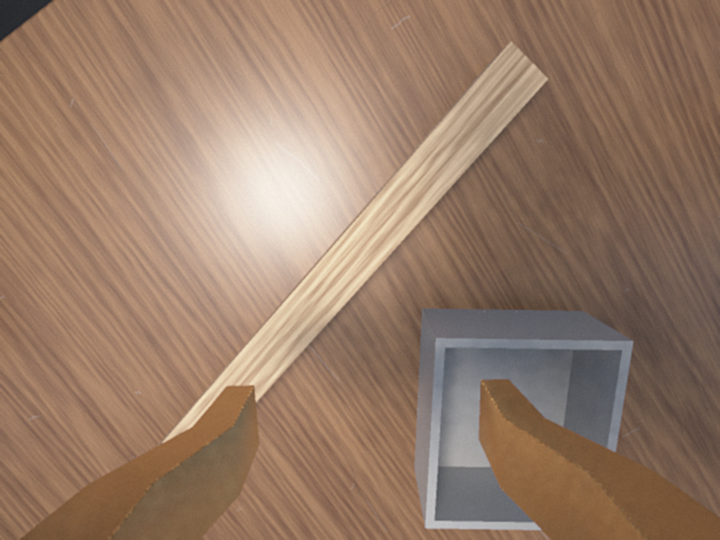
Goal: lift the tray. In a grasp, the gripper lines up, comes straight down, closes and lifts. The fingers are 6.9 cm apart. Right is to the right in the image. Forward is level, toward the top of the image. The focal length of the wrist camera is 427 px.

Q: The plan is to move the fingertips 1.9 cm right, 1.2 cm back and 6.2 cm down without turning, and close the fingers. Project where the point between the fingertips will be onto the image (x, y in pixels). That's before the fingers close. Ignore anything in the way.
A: [408, 363]

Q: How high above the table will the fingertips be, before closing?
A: 2.8 cm

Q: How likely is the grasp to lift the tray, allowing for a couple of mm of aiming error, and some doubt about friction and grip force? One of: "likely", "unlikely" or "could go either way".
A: could go either way
